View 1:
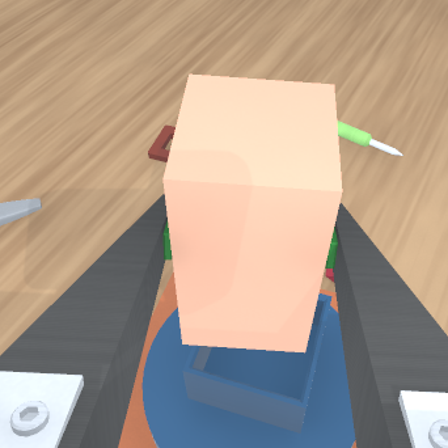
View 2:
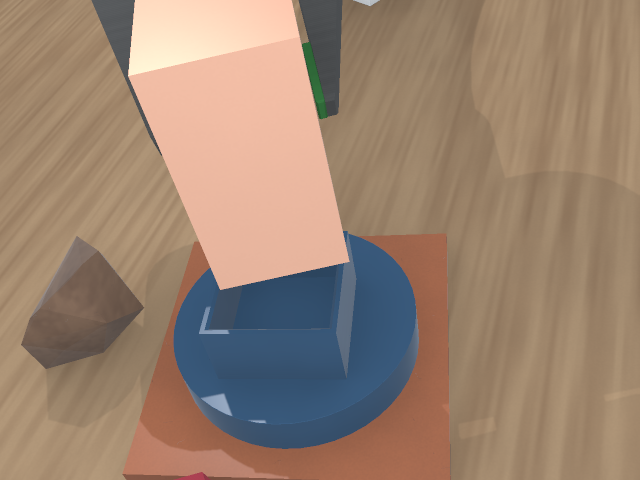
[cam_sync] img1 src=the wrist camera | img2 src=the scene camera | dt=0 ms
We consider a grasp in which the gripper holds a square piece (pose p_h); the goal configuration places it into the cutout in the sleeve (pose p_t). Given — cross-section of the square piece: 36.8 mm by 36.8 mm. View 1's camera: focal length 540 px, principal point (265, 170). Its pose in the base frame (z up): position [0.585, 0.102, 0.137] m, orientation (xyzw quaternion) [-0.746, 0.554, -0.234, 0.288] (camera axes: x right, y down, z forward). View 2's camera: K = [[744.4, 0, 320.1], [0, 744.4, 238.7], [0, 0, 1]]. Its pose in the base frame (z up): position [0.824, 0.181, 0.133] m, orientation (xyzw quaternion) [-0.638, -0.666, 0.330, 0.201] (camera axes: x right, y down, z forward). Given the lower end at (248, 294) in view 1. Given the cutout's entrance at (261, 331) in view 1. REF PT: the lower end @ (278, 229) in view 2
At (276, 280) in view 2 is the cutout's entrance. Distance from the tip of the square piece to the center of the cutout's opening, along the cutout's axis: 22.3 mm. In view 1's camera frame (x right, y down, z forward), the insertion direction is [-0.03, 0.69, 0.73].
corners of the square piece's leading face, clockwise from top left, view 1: (198, 244), (304, 252), (305, 352), (182, 344)
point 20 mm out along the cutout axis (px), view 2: (263, 236)
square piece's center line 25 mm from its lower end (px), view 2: (258, 166)
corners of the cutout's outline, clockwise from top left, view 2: (231, 239), (339, 236), (328, 326), (207, 327)
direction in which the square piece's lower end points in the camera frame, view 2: [0.17, 0.68, 0.72]
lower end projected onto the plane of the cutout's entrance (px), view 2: (292, 279)
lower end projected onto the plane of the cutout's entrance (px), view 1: (247, 327)
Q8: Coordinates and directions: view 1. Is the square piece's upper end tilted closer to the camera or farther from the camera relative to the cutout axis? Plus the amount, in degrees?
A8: 1 degree farther
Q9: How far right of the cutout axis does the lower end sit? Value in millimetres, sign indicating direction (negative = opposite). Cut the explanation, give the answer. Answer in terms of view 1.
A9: -5
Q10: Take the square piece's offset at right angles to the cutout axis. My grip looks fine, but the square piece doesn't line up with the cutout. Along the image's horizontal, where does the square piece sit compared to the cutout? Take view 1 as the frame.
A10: To the left of it.
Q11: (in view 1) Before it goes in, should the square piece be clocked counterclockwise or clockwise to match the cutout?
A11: clockwise
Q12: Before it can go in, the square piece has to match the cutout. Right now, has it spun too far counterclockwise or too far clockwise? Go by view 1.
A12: counterclockwise
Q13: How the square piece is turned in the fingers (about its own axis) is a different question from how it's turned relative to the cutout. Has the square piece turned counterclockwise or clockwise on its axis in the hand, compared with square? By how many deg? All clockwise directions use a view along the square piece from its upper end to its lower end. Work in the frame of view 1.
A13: 1 degree clockwise
